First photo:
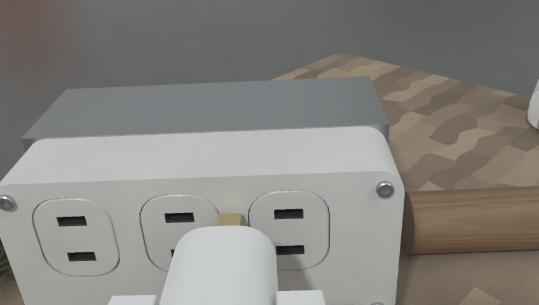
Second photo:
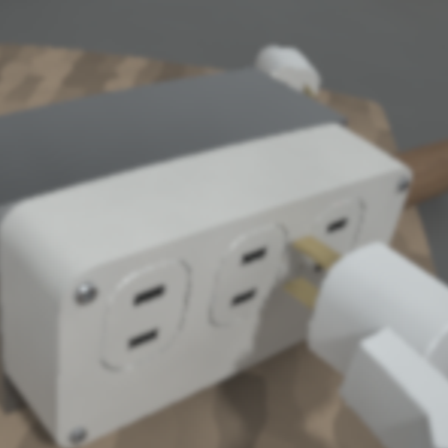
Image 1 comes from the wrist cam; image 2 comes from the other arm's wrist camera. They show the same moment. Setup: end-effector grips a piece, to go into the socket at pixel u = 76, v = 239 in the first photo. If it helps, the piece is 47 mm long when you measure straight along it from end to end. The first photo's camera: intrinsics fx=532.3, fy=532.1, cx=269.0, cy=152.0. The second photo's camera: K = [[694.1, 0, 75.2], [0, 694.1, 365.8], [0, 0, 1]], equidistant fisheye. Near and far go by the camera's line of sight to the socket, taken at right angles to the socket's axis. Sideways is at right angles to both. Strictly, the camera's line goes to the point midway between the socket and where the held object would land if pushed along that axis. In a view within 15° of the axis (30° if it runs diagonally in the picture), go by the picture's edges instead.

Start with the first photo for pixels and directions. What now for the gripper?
Tilt the piece's rear end 4° away from the camera, pivoting on its tip. Move the piece 41 mm left and 19 mm away from the camera. Then push it straight in.
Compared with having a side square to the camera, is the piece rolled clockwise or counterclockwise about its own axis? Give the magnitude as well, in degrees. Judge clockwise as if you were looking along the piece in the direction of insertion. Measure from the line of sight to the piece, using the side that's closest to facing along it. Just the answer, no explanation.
11° counterclockwise
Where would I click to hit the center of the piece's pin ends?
[231, 234]
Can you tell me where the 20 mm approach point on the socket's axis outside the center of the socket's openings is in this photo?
[50, 288]
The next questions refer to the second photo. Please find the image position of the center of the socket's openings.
[146, 317]
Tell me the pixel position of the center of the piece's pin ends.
[295, 261]
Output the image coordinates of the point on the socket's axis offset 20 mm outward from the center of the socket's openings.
[203, 375]
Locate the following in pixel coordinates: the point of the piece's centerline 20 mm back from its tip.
[355, 303]
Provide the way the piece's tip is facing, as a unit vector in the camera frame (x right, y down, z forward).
[-0.53, -0.57, 0.63]
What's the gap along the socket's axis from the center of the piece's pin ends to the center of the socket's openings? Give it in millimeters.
2 mm
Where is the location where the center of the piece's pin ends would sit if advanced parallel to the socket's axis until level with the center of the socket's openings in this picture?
[291, 257]
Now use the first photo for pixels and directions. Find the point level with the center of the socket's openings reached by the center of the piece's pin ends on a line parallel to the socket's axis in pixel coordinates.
[232, 230]
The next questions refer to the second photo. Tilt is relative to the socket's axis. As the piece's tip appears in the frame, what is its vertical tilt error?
Tip tilted down
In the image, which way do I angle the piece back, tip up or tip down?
Tip up
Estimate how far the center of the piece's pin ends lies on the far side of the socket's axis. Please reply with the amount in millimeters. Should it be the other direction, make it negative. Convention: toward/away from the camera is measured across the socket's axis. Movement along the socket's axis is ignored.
31
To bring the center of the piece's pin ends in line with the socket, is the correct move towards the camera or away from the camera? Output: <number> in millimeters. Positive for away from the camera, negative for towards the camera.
-31
